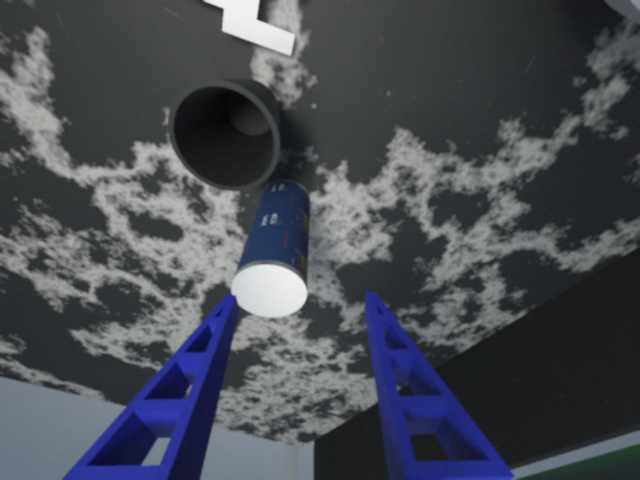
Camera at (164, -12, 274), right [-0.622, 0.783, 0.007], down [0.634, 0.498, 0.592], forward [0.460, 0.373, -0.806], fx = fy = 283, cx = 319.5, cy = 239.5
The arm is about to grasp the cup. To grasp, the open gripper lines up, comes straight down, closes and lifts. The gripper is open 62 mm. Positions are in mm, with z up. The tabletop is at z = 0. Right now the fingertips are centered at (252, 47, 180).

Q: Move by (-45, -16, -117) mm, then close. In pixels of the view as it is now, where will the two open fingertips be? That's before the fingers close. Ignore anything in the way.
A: (285, 137) and (370, 135)

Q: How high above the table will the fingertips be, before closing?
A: 63 mm

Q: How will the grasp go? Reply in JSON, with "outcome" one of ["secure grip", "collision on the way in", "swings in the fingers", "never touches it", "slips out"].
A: {"outcome": "collision on the way in"}

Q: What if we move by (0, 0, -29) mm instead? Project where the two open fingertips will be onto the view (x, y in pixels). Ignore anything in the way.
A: (249, 263) and (358, 261)

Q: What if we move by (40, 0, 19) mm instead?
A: (190, 373) and (314, 371)

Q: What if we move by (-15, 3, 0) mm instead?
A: (258, 288) and (390, 286)

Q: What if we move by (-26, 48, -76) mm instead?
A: (338, 229) and (423, 227)
